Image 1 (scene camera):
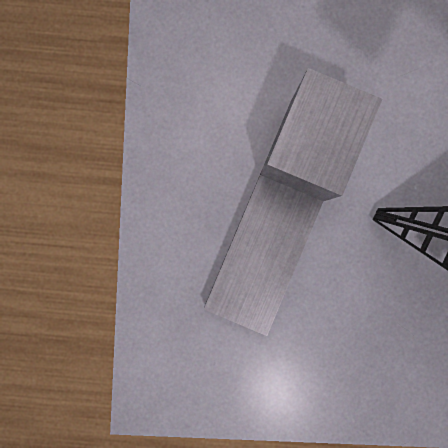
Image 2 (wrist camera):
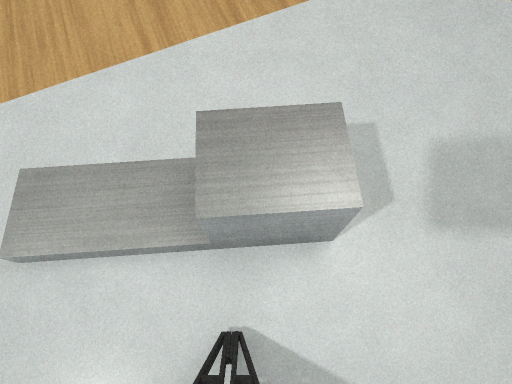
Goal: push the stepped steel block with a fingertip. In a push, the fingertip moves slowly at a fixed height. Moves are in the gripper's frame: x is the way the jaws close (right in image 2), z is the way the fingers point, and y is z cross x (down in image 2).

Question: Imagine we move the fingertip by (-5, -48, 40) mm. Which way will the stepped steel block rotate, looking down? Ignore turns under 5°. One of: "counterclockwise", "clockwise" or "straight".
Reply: straight
